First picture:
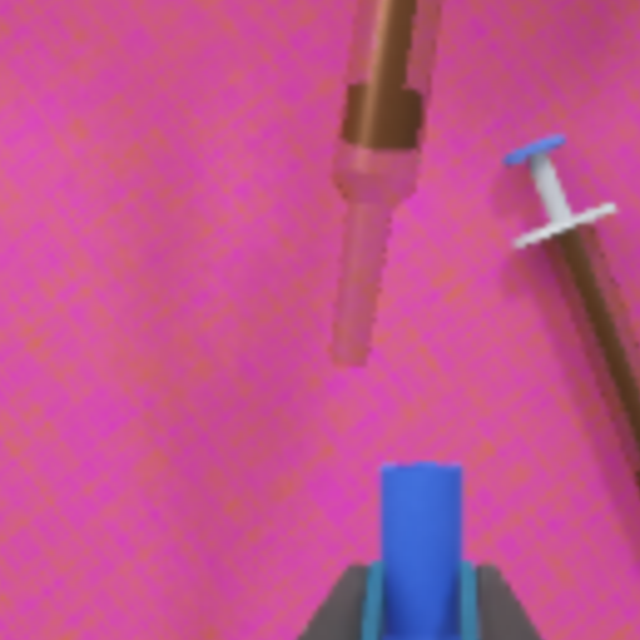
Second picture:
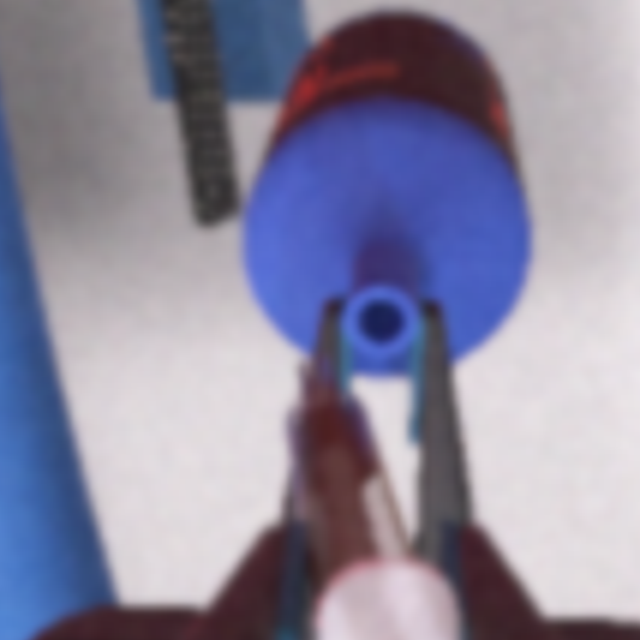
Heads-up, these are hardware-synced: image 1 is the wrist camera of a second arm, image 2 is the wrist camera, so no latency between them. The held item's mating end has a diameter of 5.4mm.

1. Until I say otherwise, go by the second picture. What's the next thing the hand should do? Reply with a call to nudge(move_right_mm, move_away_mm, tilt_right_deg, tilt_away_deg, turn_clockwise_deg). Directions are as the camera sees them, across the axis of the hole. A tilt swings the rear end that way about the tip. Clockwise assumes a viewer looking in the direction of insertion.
nudge(8.1, -2.8, -8, 6, 0)
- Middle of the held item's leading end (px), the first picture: [347, 364]
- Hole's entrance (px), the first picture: [421, 466]
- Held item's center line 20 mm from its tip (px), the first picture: [371, 194]
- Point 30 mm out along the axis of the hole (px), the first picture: [418, 208]
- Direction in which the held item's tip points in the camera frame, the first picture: [-0.13, 0.99, -0.04]
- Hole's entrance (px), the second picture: [380, 321]
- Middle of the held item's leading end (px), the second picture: [313, 369]
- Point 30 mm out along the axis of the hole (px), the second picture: [373, 417]
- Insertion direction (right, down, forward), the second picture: [0.02, -0.38, 0.93]
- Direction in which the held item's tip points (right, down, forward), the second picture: [-0.13, -0.29, 0.95]
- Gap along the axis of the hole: 12 mm
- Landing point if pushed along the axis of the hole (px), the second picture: [319, 333]
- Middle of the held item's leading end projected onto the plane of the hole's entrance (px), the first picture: [349, 468]
